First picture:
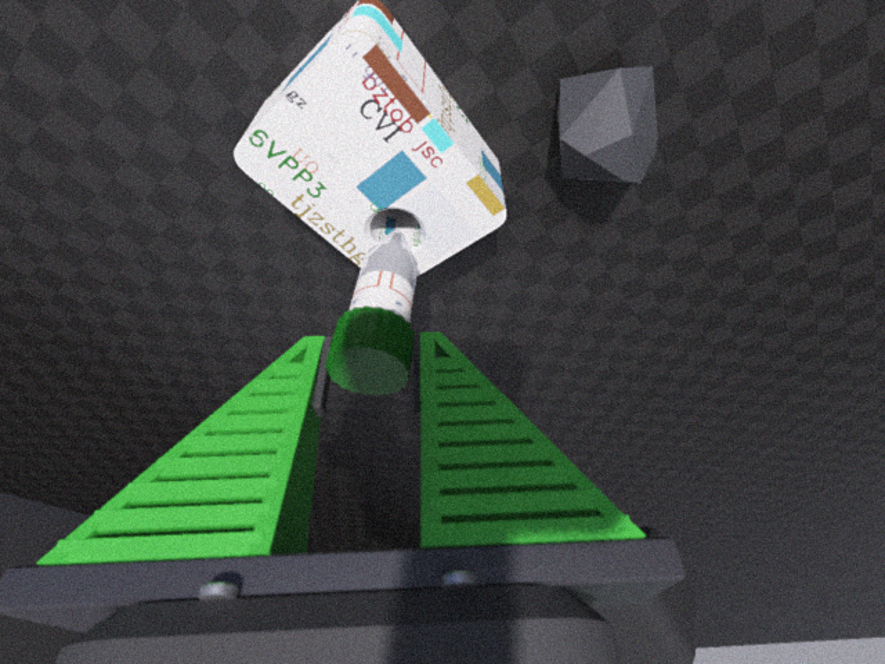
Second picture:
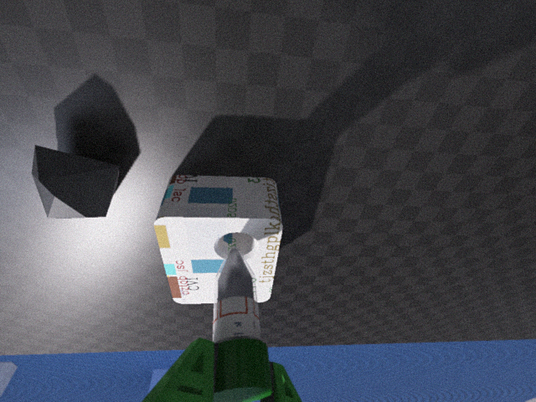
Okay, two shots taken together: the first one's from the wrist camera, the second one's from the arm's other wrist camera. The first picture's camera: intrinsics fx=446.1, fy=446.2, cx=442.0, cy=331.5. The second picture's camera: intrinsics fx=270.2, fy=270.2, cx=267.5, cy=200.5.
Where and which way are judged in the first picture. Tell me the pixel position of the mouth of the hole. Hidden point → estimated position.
(395, 233)

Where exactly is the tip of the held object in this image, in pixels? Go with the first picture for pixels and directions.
(397, 235)

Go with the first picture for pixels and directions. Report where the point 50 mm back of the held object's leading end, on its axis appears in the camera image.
(368, 369)

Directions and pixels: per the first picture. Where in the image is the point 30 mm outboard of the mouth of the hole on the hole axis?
(386, 304)

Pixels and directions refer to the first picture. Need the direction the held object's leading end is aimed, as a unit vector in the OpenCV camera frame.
[0.07, -0.75, 0.65]

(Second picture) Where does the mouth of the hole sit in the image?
(236, 247)

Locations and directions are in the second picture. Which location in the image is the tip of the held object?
(234, 249)

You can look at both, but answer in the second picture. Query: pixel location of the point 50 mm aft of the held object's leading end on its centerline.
(238, 392)

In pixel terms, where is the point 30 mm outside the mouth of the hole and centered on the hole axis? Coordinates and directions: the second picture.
(235, 317)

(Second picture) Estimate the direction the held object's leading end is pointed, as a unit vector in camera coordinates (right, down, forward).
[-0.11, -0.68, 0.72]

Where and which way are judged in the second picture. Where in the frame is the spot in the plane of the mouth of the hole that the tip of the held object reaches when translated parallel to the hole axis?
(234, 247)

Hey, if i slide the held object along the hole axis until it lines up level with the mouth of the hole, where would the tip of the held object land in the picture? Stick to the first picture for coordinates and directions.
(397, 232)

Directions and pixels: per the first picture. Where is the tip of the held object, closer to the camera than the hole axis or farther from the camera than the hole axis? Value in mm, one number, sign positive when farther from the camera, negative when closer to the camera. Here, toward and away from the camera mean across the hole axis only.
-0.5

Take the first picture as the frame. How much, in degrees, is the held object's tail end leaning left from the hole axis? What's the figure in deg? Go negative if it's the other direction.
3

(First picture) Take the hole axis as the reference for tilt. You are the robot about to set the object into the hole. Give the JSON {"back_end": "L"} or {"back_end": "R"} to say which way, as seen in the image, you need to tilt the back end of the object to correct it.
{"back_end": "R"}

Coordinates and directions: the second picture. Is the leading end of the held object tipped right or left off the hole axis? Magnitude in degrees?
left, 3°

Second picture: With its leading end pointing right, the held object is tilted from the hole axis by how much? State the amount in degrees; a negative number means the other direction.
-3
